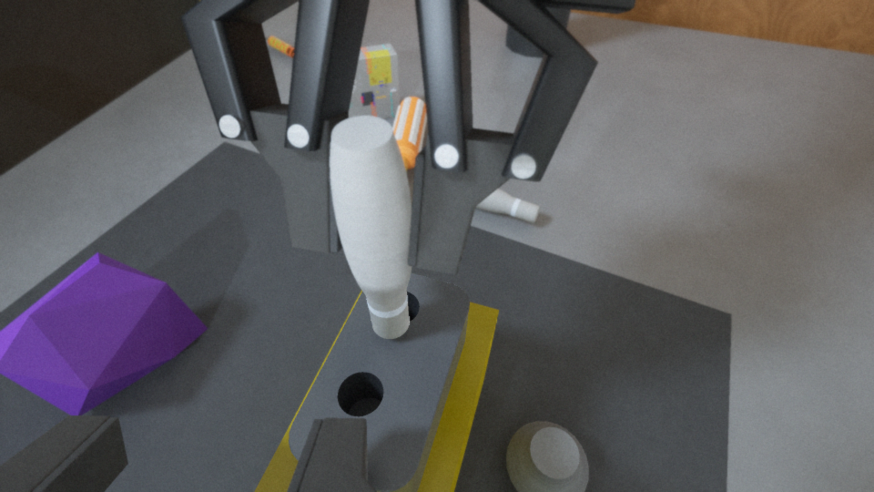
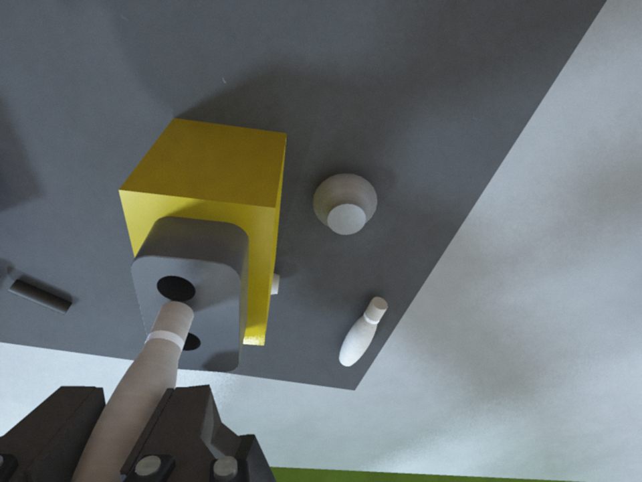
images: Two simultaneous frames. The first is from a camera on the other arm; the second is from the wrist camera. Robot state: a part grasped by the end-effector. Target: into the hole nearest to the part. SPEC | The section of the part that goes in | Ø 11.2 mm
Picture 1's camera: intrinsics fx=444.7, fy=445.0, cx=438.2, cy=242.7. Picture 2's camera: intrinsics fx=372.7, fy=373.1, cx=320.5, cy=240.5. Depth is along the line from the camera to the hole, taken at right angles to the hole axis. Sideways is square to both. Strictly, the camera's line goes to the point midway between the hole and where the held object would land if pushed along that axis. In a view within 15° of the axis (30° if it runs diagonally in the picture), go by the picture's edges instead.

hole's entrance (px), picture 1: [399, 306]
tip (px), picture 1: [391, 323]
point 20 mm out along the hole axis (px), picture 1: [396, 268]
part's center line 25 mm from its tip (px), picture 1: [383, 272]
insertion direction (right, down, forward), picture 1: [-0.02, 0.66, 0.75]
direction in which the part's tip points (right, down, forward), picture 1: [0.00, 0.66, 0.75]
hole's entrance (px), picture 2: [176, 288]
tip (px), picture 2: [177, 311]
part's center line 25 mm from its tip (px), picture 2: [151, 378]
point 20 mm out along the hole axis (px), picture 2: [156, 339]
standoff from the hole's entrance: 3.0 mm
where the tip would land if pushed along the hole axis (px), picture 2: [180, 304]
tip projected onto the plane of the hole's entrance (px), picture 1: [391, 328]
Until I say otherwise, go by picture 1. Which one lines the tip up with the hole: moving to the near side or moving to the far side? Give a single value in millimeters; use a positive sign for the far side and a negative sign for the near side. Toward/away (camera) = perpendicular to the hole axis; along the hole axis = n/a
+7.5
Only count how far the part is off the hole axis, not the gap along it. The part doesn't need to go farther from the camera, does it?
Yes, it does.
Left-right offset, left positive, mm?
3.1 mm
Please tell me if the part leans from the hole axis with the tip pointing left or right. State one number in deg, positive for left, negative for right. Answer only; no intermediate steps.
-1
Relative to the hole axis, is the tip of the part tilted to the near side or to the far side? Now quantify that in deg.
near side, 1 degree
